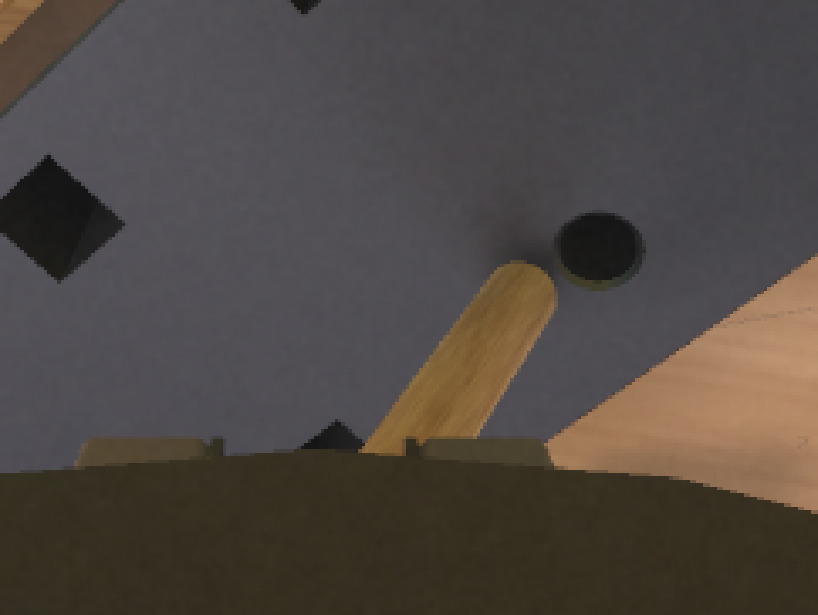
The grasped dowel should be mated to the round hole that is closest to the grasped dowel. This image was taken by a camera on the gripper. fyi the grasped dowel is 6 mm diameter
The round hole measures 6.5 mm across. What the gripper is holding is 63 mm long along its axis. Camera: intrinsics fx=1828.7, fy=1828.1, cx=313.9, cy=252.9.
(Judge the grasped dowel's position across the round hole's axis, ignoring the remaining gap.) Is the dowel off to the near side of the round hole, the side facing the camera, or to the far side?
far
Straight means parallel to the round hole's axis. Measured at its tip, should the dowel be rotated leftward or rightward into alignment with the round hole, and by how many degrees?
Leftward, 12°
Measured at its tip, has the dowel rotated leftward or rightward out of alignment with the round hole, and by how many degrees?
Rightward, 12°
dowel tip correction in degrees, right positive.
-12
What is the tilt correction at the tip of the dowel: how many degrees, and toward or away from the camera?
11° toward the camera
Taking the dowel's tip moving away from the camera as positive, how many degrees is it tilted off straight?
11°
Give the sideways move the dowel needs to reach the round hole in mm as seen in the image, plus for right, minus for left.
+6.3 mm
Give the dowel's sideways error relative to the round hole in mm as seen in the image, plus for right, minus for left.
-6.3 mm
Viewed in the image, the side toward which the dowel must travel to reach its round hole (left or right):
Right
